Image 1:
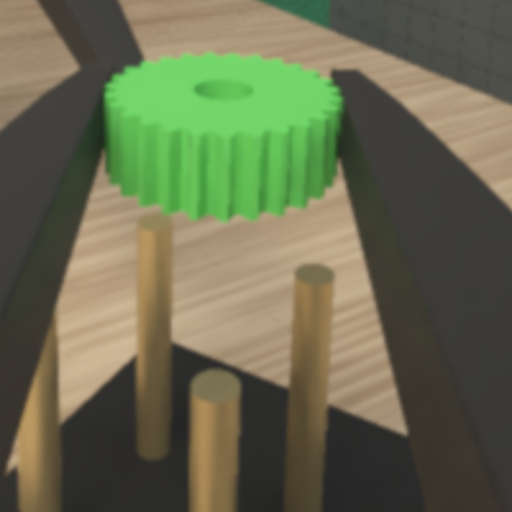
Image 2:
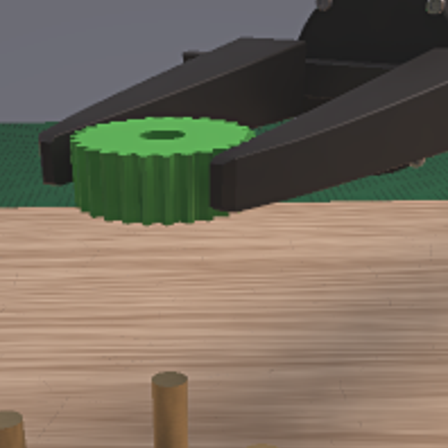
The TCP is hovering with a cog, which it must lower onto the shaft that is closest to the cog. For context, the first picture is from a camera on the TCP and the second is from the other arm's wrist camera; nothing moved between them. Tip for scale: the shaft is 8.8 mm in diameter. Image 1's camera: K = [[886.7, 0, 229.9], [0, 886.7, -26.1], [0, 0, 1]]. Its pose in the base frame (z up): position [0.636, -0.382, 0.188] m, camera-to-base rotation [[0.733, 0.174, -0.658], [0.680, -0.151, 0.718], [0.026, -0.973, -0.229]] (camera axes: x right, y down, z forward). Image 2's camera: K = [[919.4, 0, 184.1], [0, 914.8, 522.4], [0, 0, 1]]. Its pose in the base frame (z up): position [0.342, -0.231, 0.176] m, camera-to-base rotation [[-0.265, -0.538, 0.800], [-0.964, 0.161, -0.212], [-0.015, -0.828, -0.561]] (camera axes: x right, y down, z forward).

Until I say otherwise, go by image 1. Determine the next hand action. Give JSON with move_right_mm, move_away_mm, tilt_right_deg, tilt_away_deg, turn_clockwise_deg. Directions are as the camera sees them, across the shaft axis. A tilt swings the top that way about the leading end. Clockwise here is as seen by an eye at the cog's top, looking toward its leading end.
{"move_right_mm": 0.0, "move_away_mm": -0.1, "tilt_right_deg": 0, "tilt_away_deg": 0, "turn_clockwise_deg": 0}
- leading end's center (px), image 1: (221, 164)
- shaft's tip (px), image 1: (215, 385)
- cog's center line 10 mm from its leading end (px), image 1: (222, 108)
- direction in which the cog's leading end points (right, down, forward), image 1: [-0.03, 0.97, 0.23]
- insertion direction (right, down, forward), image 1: [-0.03, 0.97, 0.23]
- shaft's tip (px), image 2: (169, 379)
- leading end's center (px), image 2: (164, 199)
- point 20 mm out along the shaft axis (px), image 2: (167, 300)
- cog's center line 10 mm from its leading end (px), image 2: (162, 151)
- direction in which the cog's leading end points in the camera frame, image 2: [0.02, 0.83, 0.56]
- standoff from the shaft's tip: 0.0430 m
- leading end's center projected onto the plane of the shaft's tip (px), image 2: (169, 379)
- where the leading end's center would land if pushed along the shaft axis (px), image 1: (215, 385)
